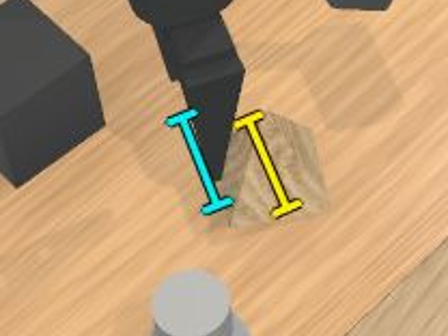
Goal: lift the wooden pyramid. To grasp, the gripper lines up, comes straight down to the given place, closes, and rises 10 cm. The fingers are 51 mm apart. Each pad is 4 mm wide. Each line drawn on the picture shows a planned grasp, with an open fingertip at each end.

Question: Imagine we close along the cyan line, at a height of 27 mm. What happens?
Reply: The fingers miss it, and close on air.
